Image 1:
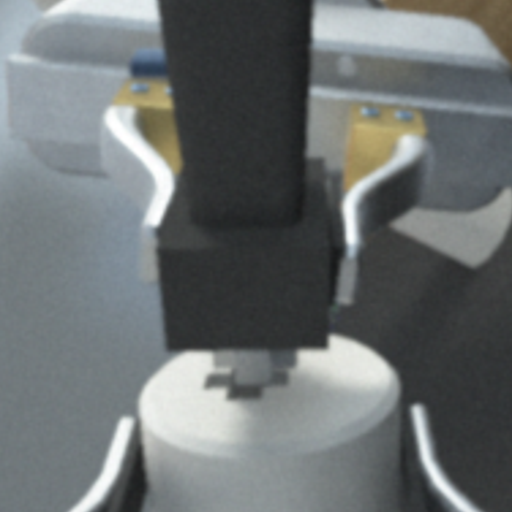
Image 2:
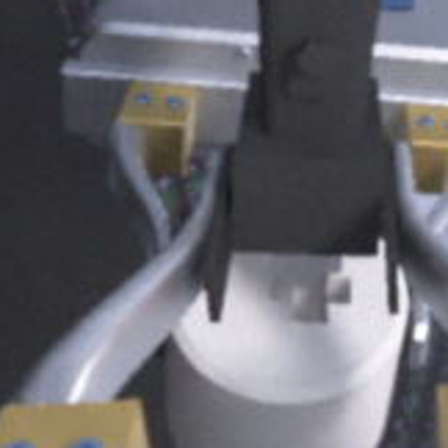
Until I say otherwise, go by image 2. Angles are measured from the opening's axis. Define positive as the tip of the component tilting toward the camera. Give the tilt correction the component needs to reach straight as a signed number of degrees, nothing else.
-12
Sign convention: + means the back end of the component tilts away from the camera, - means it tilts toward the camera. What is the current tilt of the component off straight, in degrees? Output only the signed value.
+12
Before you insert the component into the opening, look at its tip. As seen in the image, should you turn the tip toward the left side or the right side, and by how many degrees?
The left side, 3 degrees
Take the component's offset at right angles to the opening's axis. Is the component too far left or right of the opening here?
left
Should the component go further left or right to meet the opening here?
right
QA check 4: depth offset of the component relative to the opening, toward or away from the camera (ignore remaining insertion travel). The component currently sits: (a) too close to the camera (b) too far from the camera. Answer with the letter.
b
